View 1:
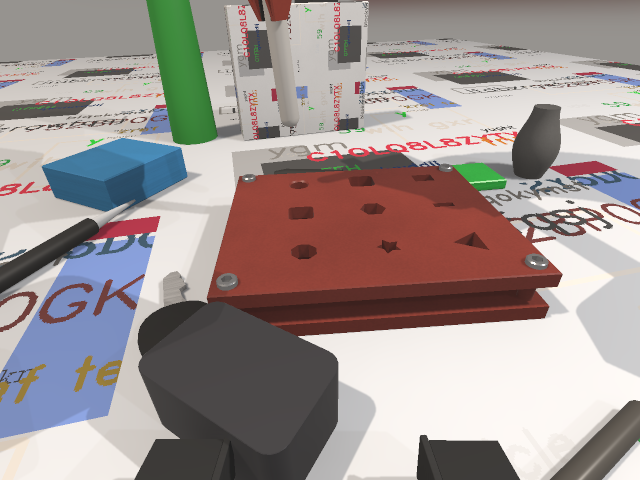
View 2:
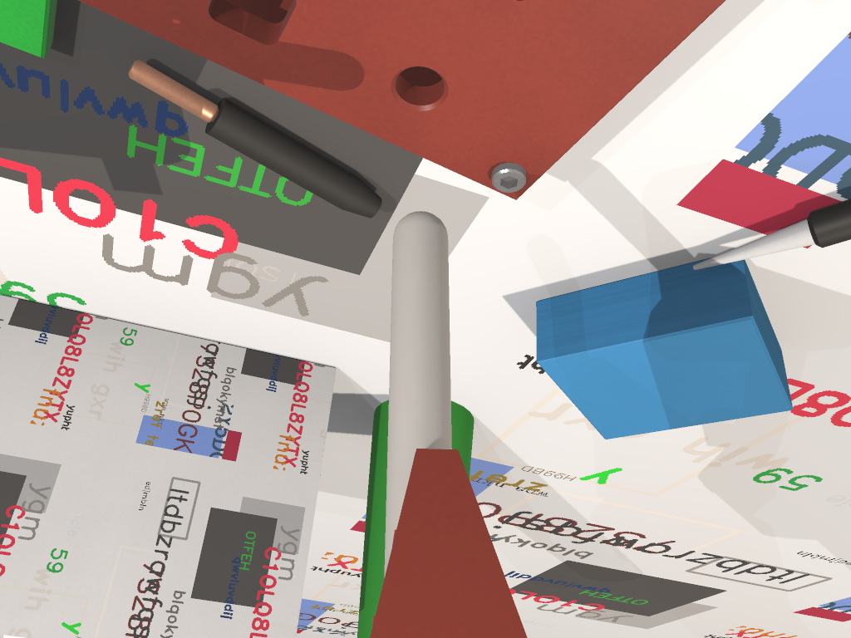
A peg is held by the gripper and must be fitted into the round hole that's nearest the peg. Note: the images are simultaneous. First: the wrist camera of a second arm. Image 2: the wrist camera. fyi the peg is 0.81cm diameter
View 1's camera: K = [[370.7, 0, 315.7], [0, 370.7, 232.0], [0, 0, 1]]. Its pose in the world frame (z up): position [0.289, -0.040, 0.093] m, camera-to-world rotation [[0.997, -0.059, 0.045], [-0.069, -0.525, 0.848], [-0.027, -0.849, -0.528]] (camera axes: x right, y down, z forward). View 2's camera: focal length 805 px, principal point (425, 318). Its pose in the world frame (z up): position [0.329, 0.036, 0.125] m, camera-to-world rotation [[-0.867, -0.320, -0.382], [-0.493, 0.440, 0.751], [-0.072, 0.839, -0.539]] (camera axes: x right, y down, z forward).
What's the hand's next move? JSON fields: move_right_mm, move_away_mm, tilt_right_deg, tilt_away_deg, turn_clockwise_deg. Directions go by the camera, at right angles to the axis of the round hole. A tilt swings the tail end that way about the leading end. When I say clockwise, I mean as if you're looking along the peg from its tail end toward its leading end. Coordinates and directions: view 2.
{"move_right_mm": -2.3, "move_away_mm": 0.2, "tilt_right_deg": -4, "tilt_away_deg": -1, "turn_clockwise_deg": 0}
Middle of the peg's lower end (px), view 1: (291, 126)
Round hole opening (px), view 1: (299, 184)
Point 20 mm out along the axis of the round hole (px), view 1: (296, 143)
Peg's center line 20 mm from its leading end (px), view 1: (284, 77)
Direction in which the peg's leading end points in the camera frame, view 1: [0.10, 0.84, 0.54]
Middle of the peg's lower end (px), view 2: (420, 217)
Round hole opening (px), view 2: (419, 89)
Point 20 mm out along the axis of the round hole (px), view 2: (409, 177)
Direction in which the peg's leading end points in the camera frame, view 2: [0.00, -0.86, 0.51]
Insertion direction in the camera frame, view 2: [0.07, -0.84, 0.54]
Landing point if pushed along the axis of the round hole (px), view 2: (433, 89)
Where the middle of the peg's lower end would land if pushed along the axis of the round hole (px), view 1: (294, 185)
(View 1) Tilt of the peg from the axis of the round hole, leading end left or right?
Right
